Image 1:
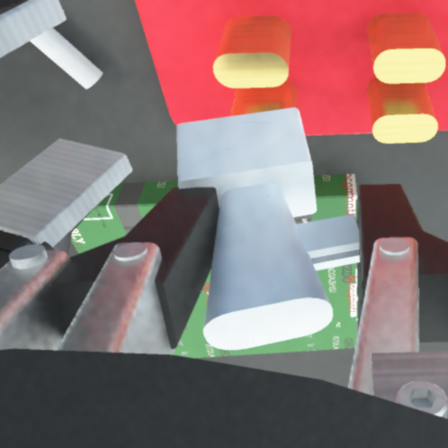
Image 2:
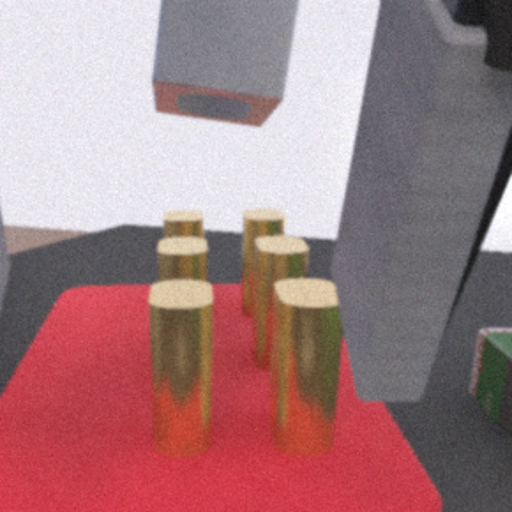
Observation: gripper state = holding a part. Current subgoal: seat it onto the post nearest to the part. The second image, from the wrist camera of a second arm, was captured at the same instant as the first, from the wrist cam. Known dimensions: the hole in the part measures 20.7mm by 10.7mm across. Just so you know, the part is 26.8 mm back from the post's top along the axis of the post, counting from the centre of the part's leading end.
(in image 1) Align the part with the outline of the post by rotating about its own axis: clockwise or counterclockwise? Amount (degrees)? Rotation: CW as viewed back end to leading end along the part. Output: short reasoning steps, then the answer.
Across its leading end, its midline runs from (185, 151) to (301, 134)
Matched to the post, that would run from (185, 151) to (301, 135)
So it's rolled about 1° counterclockwise
Final answer: clockwise, 1°

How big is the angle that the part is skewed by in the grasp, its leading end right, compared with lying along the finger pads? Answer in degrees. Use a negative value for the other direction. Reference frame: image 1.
-12

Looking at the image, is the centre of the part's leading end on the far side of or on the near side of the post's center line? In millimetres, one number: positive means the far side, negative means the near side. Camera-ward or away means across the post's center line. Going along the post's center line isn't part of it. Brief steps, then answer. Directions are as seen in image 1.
Image 1: leading end at (244, 143), post at (251, 70)
Image 2: leading end at (212, 107), post at (181, 293)
Let g be the gap along the axis, d the offset away from image 1's camera, and s the offset to the right in image 1
s ≈ 1.4 mm
In image 1 it looks 16.7 mm out along the axis: 0.47 g + 0.88 d - 0.01 s = 16.7
In image 2 it looks 26.2 mm out along the axis: 0.98 g - 0.07 d + 0.21 s = 26.2
Solving: g = 26.8 mm, d = 4.7 mm
Final answer: 4.7

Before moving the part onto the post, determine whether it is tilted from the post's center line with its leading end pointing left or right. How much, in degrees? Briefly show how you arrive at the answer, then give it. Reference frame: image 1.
Leading end at (244, 143)
30 mm back along its center line: (258, 242)
If it were straight, that would be at (230, 231)
The difference has a component of 30.3 px right
At about 5.09 px/mm, that's 30.3 / 5.09 = 6.0 mm
Its back end leans asin(6.0 / 30) = 12° that way, so its leading end points left
Final answer: left, 12°

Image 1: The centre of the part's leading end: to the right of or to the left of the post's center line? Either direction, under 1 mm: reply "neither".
right

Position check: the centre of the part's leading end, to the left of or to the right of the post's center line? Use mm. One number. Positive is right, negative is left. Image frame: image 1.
1.4

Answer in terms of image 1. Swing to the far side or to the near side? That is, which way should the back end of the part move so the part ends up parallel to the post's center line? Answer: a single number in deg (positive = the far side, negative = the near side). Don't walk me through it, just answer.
-5

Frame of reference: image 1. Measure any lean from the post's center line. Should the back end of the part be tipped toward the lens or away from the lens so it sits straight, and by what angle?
Toward the lens, 5°
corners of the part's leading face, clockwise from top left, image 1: (175, 123), (298, 106), (304, 160), (194, 177)
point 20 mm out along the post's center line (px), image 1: (244, 110)
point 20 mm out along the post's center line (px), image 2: (180, 158)
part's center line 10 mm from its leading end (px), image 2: (223, 30)
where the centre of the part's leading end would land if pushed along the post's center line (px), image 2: (211, 292)
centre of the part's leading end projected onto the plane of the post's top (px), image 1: (253, 86)
